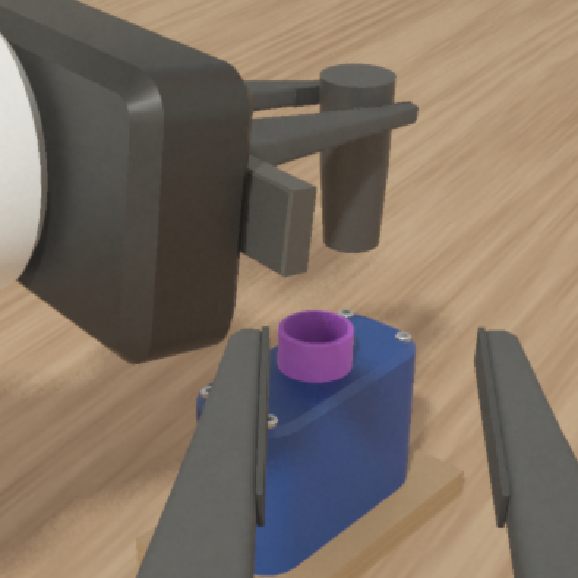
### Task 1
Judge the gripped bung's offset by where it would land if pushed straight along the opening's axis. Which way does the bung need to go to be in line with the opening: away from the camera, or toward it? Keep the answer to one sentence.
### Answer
It needs to go away from the camera.

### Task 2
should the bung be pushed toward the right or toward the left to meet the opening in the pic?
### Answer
toward the left

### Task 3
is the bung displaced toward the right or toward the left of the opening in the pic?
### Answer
toward the right
